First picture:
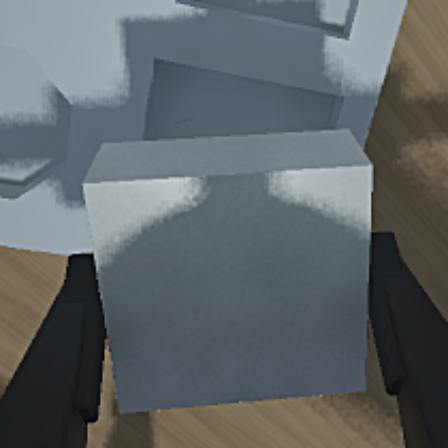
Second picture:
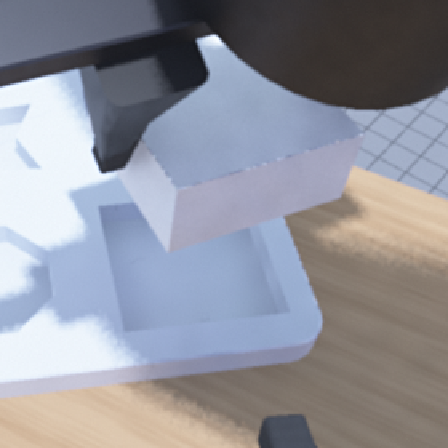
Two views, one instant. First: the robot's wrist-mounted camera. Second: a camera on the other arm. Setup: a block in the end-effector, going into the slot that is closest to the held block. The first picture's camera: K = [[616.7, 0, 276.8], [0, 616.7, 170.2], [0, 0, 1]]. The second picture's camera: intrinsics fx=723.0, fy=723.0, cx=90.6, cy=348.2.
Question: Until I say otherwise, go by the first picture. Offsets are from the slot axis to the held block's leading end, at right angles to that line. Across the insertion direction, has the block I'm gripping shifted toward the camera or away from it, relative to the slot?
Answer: It has shifted away from the camera.
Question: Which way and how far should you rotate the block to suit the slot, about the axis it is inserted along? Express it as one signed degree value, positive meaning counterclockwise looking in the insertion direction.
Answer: -14°
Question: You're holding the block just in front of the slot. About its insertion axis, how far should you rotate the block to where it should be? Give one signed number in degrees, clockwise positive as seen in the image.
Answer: +14°
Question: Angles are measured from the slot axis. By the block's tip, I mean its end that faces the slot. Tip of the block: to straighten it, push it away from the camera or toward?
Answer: Toward
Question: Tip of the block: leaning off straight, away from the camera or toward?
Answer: Away
